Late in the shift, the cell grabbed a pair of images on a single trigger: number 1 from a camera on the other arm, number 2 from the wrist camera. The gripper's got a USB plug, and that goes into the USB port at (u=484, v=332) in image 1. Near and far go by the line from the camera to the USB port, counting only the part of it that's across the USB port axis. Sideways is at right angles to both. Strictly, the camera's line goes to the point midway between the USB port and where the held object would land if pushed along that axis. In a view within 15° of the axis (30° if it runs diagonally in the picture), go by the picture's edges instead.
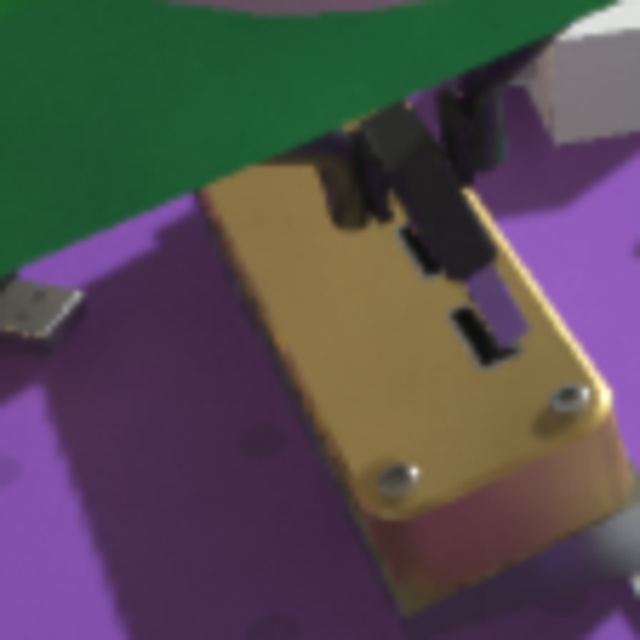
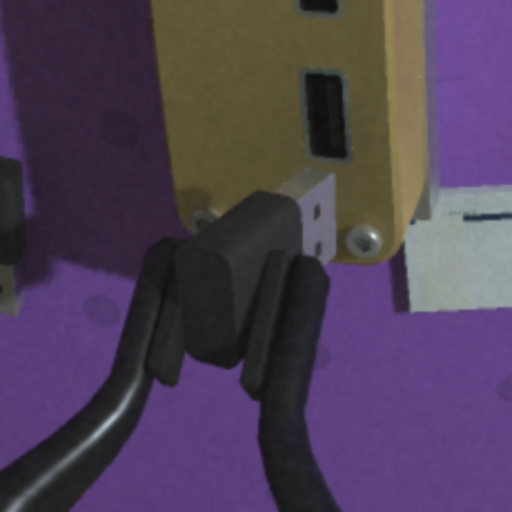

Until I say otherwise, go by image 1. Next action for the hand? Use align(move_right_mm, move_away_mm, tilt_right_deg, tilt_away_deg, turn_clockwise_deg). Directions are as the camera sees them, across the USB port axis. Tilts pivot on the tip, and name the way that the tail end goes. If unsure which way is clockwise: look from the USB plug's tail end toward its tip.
align(-2.7, 8.9, 10, -7, 0)
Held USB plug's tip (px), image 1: (502, 318)
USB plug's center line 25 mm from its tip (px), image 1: (411, 165)
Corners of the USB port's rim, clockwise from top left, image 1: (449, 314), (484, 297), (520, 351), (483, 368)
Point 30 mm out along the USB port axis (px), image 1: (424, 154)
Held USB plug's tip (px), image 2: (320, 211)
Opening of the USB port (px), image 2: (325, 116)
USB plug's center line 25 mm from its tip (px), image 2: (226, 291)
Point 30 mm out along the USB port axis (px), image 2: (253, 236)
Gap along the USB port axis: 9.1 mm
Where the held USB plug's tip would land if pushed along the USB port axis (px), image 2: (338, 176)
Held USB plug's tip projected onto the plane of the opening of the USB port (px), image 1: (518, 369)
